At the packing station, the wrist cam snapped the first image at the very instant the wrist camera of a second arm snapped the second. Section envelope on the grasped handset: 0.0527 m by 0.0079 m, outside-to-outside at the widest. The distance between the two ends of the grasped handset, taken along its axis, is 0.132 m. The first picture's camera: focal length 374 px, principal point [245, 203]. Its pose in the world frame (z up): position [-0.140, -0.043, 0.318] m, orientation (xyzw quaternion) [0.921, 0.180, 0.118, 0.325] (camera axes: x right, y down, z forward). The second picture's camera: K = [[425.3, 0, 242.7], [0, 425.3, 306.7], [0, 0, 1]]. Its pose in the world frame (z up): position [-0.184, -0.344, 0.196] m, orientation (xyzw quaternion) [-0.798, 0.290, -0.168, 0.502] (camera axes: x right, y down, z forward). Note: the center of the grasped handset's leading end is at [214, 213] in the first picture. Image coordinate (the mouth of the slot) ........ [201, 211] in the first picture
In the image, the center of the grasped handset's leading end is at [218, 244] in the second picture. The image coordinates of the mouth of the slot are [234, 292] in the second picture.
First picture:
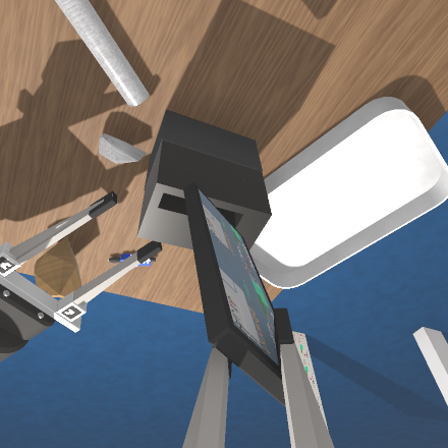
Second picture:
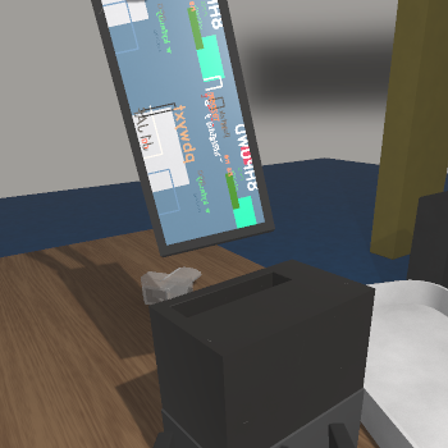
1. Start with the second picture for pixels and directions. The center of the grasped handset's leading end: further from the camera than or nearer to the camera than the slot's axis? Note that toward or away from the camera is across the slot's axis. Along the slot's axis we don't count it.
further

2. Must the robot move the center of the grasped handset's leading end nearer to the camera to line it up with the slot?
yes

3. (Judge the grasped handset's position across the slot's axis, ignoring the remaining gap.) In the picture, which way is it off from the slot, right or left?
left

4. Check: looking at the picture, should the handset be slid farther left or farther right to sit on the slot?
Farther right

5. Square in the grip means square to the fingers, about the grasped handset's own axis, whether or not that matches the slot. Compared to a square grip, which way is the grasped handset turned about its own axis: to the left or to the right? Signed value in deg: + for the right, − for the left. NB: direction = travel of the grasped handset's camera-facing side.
33

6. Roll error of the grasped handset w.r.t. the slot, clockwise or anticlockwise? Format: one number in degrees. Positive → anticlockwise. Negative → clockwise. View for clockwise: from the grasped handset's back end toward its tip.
-32

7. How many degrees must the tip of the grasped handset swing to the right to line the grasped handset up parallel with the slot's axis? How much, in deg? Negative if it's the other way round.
-11

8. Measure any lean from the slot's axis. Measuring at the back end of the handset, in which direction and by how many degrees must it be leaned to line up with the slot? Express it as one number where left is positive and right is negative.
-11°

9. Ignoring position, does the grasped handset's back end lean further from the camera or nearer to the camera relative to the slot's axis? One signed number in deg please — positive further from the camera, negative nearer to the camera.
14

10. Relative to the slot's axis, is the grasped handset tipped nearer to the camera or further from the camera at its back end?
further
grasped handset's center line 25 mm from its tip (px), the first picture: [220, 231]
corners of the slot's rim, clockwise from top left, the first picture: [163, 193], [243, 214], [236, 227], [158, 207]
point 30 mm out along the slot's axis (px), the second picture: [232, 226]
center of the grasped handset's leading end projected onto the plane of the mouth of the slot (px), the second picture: [220, 280]
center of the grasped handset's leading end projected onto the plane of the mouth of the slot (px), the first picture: [213, 196]

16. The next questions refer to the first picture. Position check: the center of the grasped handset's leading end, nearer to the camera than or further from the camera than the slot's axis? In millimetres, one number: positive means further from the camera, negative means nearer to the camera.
-12.9
